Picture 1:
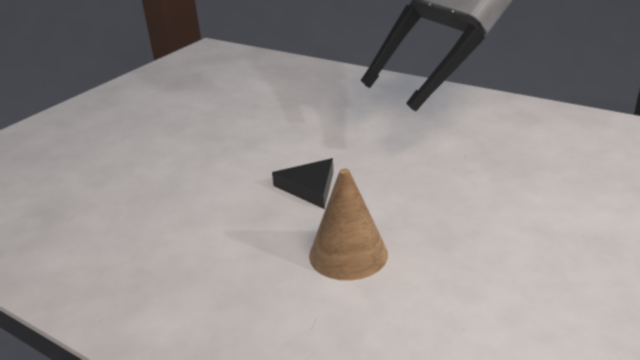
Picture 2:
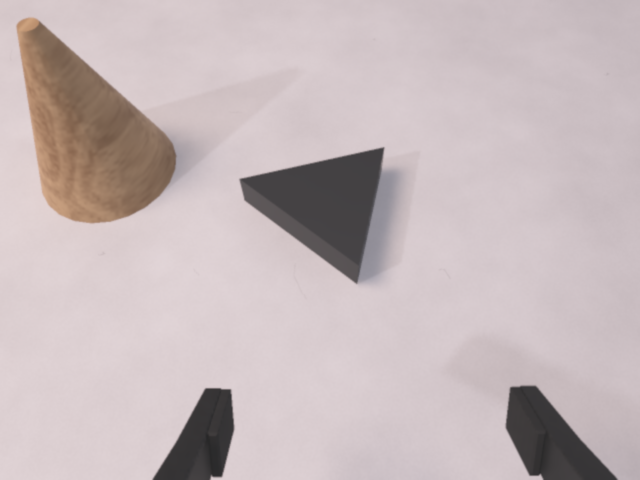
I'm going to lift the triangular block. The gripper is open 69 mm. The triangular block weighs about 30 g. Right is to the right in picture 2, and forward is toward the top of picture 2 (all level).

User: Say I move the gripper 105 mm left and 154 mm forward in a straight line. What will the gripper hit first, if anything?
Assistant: The wooden cone
